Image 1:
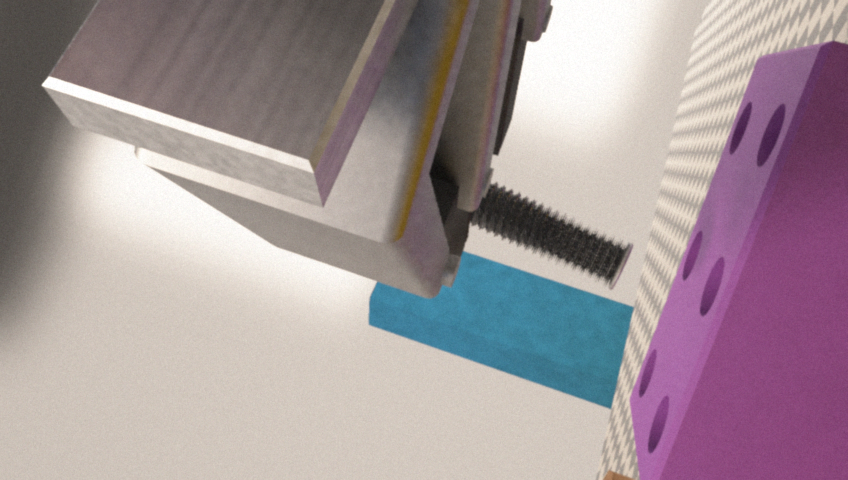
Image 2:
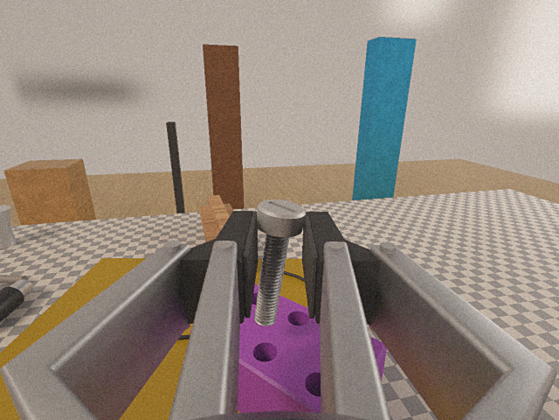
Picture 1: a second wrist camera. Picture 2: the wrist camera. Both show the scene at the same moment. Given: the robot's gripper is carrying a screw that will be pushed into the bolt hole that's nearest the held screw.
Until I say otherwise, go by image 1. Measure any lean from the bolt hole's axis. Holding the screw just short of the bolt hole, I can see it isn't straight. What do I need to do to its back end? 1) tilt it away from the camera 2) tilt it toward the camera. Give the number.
2
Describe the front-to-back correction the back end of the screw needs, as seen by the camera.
Leaning toward the camera
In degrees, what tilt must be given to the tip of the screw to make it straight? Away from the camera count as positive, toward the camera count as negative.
+3.2°
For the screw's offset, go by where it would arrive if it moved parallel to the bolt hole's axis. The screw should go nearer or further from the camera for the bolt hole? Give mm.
Nearer, 3 mm.
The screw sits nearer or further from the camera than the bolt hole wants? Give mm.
Further, 3 mm.
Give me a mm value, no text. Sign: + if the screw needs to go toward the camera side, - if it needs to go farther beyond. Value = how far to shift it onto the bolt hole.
3
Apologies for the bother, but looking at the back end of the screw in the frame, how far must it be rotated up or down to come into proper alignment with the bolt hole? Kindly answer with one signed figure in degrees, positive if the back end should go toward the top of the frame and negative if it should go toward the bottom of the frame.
-6.8°
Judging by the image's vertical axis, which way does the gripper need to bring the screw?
Up
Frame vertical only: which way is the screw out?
Toward the bottom
